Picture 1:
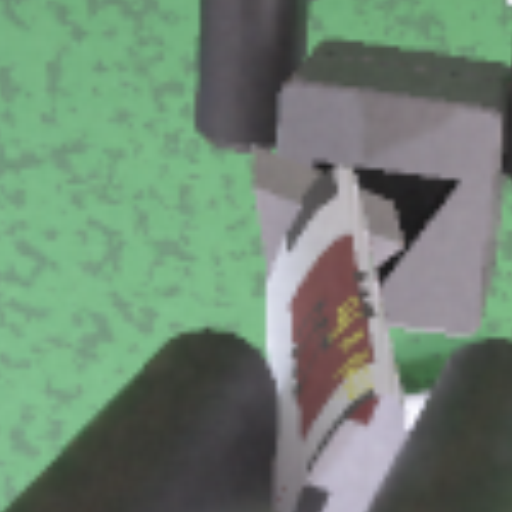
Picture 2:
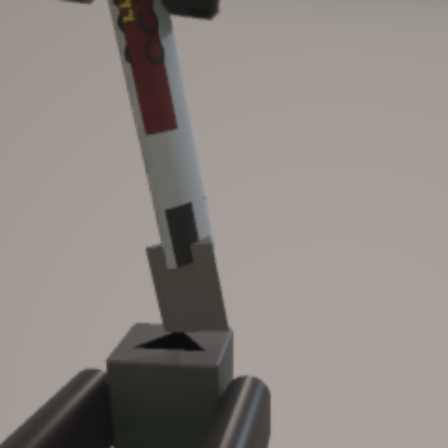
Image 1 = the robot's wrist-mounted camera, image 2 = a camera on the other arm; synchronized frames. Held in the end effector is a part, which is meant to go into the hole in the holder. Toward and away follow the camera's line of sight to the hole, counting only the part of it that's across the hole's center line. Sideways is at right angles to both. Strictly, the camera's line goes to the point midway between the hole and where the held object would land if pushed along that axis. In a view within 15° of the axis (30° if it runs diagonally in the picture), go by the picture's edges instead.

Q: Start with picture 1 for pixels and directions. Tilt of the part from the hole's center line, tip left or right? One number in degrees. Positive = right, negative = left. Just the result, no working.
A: -9
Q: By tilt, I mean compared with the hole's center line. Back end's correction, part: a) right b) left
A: b
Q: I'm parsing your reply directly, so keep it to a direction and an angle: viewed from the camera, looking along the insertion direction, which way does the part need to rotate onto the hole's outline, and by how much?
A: counterclockwise 17°
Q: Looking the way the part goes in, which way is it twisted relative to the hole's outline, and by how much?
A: Clockwise, 17°
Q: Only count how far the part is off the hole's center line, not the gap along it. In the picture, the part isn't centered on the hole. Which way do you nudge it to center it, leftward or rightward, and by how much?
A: Rightward, 6 mm
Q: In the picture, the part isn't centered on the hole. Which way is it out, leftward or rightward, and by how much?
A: Leftward, 6 mm
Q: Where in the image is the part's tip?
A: [306, 209]
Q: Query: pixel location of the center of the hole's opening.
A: [382, 212]
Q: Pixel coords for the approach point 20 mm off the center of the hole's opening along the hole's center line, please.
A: [355, 269]
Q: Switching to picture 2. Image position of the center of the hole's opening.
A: [173, 342]
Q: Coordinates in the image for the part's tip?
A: [206, 325]
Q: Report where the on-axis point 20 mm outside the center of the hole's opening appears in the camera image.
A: [168, 235]
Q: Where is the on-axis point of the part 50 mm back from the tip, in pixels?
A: [143, 25]
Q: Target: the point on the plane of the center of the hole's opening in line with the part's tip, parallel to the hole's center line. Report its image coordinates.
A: [206, 344]
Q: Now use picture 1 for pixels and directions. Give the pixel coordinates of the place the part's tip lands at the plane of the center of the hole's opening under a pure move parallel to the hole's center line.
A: [312, 199]
